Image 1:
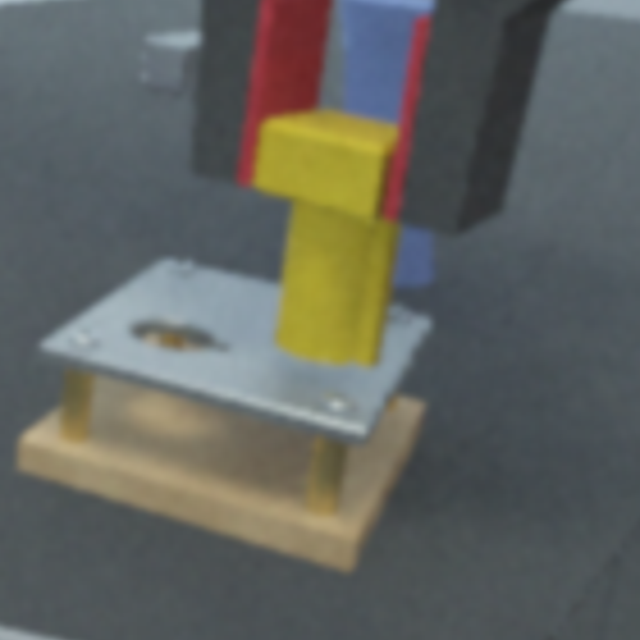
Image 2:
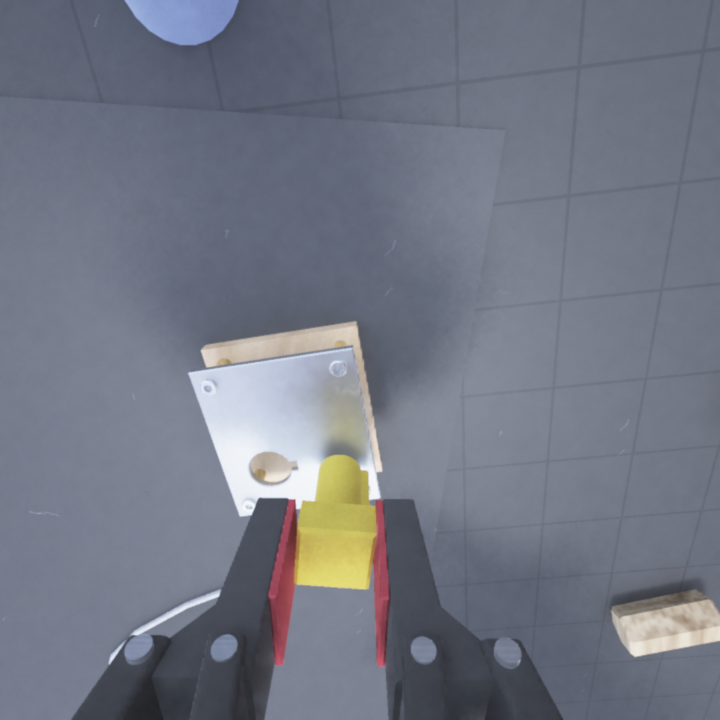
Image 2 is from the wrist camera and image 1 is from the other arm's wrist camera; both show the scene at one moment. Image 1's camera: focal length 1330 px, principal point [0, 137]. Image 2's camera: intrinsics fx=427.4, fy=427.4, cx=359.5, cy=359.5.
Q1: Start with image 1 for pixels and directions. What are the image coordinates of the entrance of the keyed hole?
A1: [173, 334]

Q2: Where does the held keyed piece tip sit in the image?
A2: [319, 347]

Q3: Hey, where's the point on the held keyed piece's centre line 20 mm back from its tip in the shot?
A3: [337, 226]

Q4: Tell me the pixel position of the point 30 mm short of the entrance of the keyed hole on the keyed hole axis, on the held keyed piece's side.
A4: [195, 161]

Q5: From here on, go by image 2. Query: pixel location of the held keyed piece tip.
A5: [339, 472]

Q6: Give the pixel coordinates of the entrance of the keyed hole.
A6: [270, 469]

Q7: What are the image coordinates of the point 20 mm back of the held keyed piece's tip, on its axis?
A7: [337, 516]

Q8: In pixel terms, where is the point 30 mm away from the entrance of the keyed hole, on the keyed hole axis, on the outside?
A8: [249, 537]

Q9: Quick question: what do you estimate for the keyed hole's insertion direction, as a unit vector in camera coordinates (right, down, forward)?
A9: [0.00, -0.40, 0.92]

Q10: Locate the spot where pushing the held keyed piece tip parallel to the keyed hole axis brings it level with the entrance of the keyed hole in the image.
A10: [340, 464]

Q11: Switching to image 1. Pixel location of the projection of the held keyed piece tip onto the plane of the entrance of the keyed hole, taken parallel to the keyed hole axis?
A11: [315, 373]

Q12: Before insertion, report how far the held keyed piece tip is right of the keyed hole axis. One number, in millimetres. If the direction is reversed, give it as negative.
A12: 23.4

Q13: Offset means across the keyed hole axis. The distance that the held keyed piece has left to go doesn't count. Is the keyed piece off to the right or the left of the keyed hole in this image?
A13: The right

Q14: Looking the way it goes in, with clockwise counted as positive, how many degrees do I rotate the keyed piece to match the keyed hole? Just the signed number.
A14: -15

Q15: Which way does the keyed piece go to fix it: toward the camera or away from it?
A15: Away from the camera, 7.4 mm.

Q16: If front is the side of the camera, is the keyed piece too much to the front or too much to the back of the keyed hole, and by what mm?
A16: Too much to the front, 7.4 mm.

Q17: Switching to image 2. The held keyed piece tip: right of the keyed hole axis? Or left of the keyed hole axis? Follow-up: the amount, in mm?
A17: 23.5 mm right

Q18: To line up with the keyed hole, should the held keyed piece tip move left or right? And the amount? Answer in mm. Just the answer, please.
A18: 23.5 mm left
